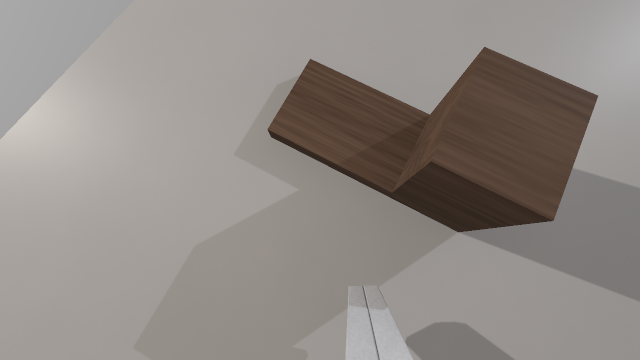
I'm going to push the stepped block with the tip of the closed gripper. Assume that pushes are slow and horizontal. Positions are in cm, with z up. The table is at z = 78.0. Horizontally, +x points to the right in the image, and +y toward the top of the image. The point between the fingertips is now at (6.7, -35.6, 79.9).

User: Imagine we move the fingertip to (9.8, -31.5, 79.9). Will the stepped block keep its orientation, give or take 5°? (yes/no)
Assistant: no

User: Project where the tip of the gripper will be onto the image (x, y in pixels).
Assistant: (437, 191)

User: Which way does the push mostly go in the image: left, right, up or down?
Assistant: up
